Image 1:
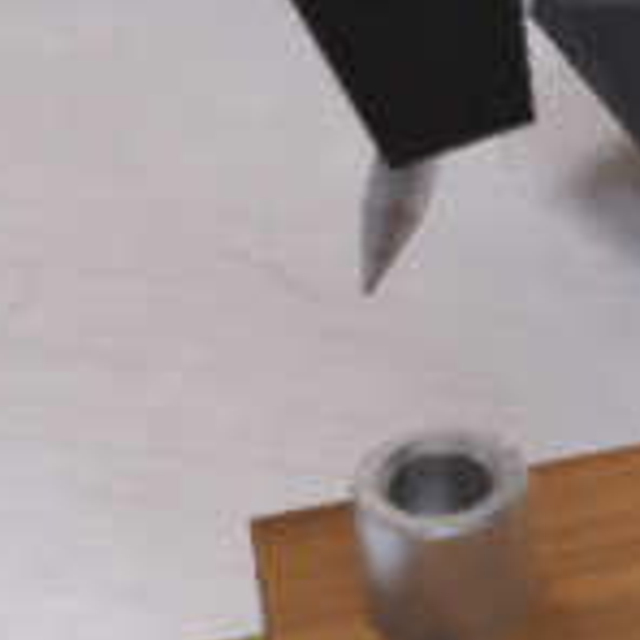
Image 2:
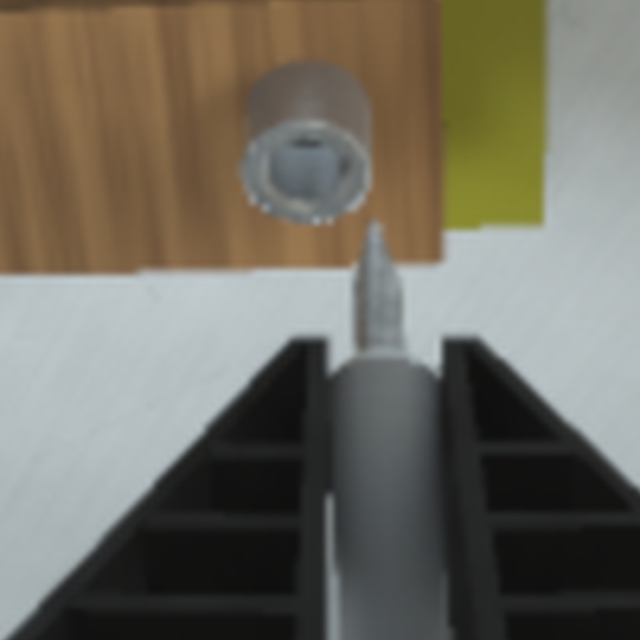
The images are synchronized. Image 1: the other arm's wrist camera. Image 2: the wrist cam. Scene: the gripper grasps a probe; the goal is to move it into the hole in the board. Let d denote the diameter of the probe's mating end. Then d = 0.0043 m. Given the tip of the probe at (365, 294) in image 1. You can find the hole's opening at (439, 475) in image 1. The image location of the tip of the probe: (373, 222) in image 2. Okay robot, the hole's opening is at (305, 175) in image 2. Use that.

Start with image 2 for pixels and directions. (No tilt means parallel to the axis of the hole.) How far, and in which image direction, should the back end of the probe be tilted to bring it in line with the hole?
3° to the left

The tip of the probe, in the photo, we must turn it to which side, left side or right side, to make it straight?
right

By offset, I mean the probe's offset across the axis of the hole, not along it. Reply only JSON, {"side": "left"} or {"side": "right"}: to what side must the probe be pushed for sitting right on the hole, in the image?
{"side": "left"}

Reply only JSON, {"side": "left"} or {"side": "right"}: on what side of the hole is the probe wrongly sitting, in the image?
{"side": "right"}

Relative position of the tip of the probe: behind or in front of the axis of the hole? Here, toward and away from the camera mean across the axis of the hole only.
In front

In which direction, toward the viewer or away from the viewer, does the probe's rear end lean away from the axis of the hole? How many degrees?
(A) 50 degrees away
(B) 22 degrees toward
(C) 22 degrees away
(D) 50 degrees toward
C

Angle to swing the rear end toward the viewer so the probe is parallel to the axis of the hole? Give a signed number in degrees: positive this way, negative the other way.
22
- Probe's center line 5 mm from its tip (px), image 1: (386, 228)
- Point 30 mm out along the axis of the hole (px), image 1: (400, 70)
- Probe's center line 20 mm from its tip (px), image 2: (384, 436)
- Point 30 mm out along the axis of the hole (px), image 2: (298, 404)
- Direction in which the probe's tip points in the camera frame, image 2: [-0.04, -0.81, 0.59]
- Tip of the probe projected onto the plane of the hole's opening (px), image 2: (371, 146)
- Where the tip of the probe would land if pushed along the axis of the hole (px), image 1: (380, 430)

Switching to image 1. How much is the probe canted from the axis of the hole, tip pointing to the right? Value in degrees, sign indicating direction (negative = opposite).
-21

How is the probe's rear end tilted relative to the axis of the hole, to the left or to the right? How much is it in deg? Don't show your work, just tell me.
Right, 21 degrees
